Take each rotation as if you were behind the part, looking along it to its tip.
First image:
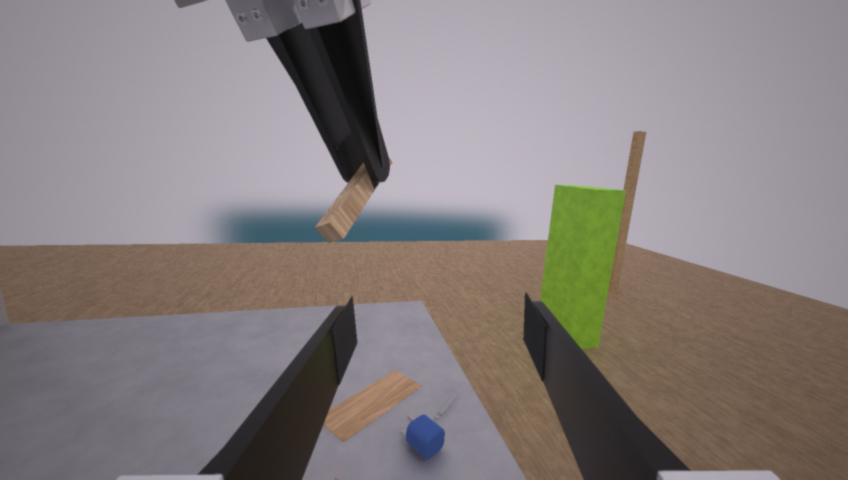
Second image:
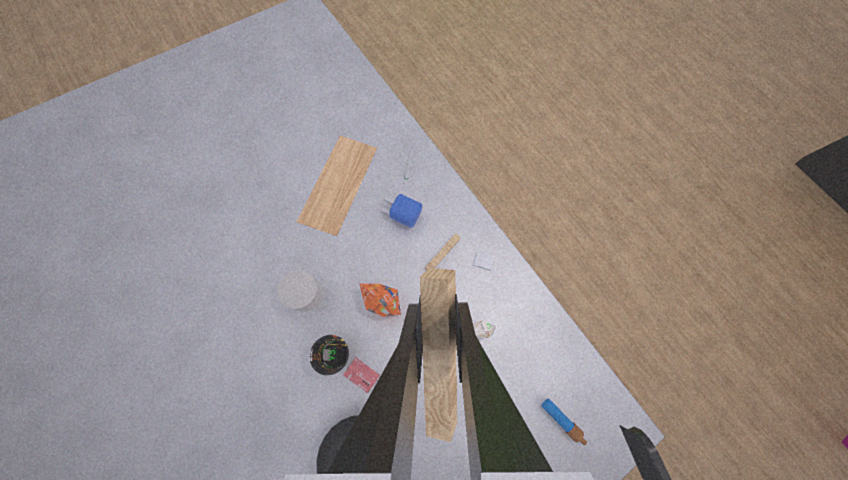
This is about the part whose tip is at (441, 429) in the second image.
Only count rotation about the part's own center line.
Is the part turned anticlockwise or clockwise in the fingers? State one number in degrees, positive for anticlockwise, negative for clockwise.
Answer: -17
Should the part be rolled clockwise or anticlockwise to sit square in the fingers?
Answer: Anticlockwise
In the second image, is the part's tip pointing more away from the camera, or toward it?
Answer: Away
